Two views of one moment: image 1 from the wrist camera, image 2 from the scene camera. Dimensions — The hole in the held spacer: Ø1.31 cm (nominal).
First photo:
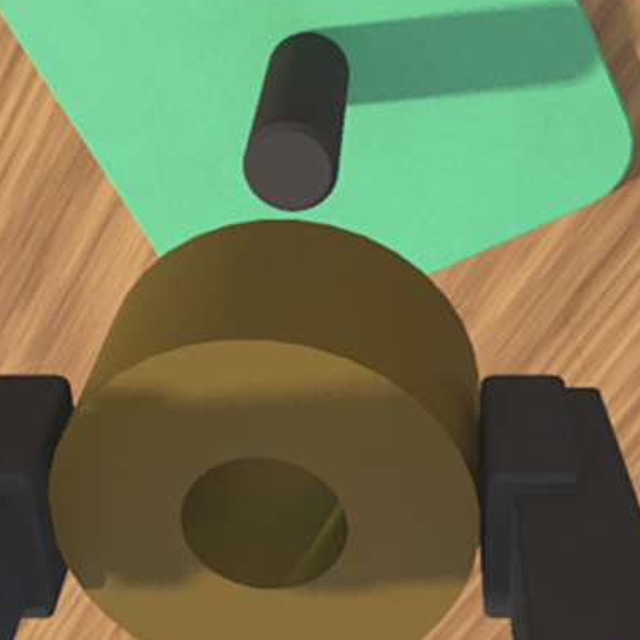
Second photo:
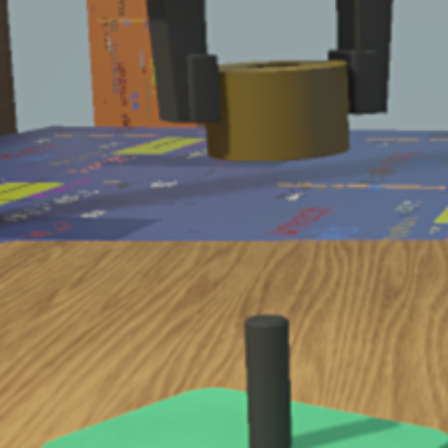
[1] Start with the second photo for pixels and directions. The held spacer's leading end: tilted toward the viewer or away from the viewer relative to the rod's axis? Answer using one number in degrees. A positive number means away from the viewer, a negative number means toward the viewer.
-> 2
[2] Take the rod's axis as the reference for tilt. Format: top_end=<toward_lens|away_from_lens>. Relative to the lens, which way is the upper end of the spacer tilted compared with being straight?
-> top_end=toward_lens
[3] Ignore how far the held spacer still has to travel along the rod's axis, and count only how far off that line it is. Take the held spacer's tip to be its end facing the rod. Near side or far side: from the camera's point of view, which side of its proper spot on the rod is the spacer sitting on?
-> Near side
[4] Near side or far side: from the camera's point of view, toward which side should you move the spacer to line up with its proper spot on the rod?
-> Far side
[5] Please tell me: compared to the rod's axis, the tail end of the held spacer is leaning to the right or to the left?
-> left
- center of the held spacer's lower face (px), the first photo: (292, 387)
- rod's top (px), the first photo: (290, 170)
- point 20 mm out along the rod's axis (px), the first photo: (275, 249)
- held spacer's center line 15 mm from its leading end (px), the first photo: (272, 486)
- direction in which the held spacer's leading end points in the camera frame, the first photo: [0.04, -0.55, 0.83]
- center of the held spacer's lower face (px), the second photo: (279, 151)
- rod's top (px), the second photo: (266, 318)
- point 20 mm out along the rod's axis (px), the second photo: (263, 237)
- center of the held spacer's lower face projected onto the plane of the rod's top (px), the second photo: (284, 319)
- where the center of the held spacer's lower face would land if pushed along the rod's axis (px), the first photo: (318, 198)
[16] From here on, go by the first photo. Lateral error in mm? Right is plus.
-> 3.7 mm
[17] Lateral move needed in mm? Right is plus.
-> -3.7 mm
